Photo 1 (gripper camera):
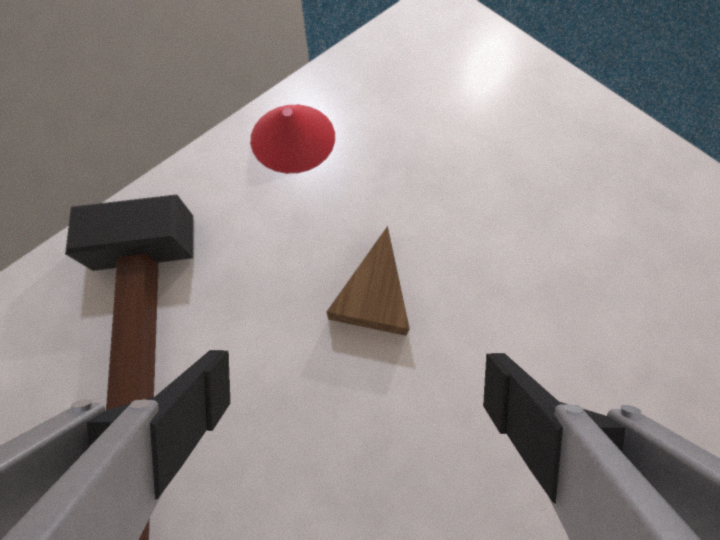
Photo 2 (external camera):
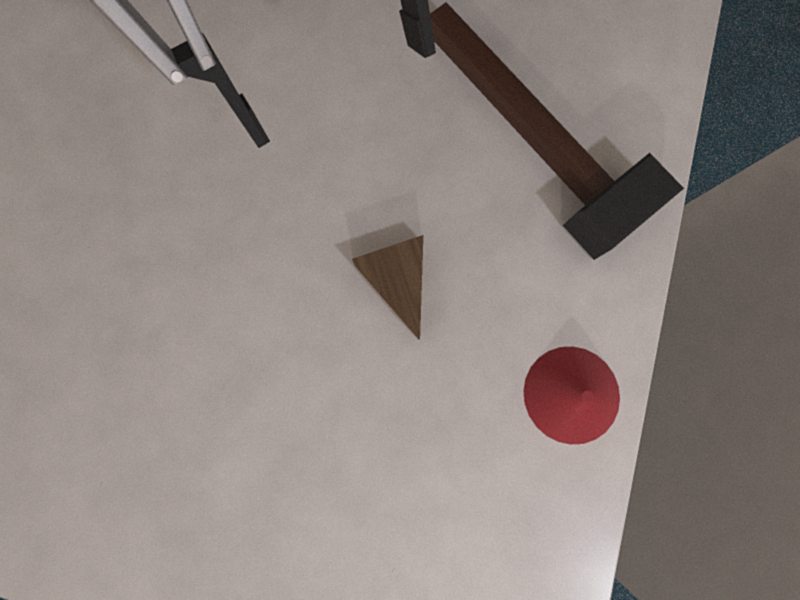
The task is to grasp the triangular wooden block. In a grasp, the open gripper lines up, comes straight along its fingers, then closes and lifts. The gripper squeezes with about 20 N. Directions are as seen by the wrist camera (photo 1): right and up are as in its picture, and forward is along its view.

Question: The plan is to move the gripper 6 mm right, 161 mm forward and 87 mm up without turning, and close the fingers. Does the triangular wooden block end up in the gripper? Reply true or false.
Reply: false

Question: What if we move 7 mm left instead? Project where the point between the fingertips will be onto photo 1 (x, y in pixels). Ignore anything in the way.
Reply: (338, 379)

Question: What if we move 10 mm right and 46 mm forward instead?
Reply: (377, 353)

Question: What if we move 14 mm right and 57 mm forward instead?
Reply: (384, 349)

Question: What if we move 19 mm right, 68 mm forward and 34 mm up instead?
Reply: (392, 283)
